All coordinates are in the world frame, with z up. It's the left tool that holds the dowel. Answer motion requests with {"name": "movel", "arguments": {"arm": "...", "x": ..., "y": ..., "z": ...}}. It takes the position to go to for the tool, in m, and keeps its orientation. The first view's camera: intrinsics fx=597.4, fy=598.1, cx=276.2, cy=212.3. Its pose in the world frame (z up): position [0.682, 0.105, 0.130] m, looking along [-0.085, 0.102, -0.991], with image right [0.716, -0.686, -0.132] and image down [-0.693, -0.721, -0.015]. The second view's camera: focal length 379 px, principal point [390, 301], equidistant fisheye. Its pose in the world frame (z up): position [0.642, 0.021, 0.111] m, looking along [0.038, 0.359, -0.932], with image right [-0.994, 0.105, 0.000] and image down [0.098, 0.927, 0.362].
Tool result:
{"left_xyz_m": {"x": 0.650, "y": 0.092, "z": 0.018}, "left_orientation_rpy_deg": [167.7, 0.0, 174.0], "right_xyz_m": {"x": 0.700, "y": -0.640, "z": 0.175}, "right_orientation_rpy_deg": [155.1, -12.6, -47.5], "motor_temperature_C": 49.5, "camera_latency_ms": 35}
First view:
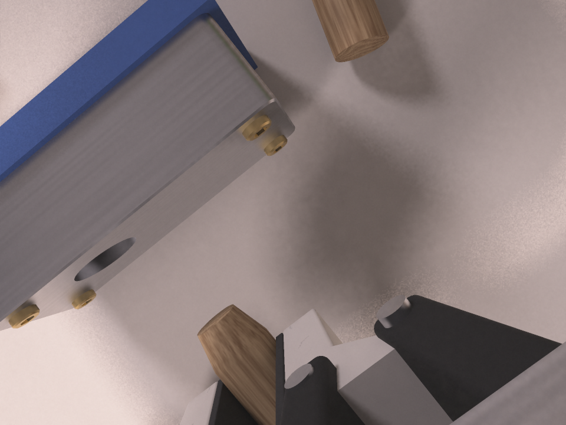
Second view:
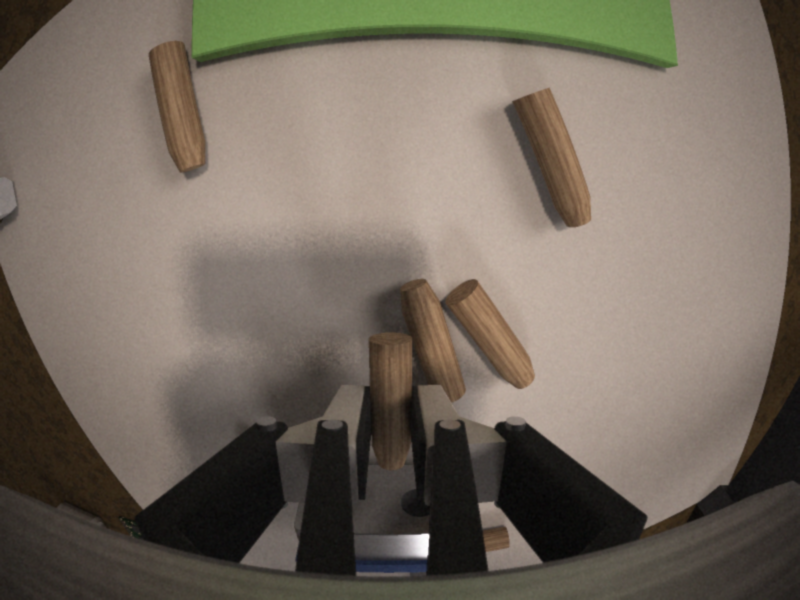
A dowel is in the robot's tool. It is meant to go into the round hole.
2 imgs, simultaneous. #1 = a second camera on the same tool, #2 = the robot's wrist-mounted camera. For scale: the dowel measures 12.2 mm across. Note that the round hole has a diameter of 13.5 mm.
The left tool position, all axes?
{"x": 0.650, "y": 0.092, "z": 0.018}
